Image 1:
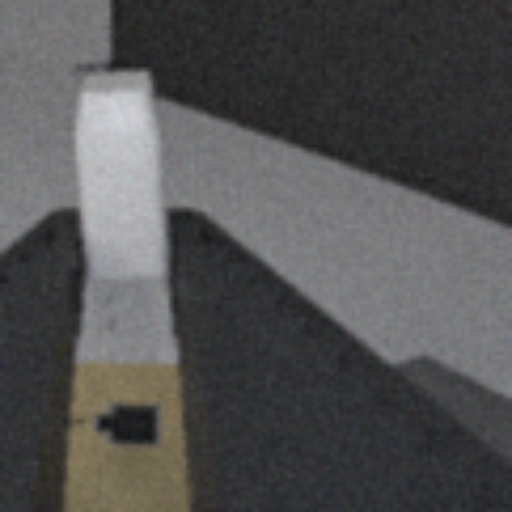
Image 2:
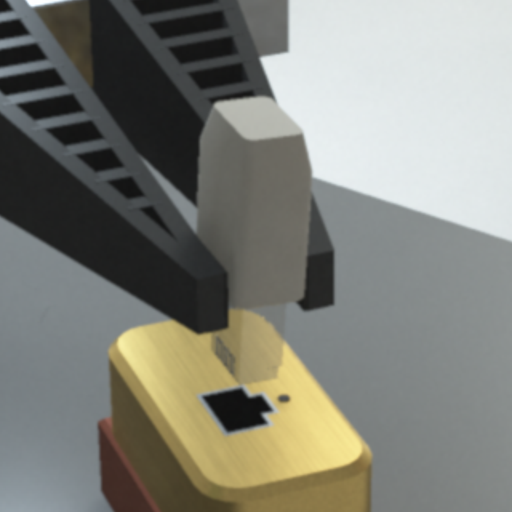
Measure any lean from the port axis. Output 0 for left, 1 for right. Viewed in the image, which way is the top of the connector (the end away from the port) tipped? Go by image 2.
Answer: 1
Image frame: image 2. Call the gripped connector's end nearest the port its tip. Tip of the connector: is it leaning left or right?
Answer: Left.
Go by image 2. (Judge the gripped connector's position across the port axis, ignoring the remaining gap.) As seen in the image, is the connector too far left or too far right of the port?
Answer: Too far right
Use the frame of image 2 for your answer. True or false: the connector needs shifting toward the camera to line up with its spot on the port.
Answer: False
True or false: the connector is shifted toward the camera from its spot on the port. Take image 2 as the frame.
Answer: True
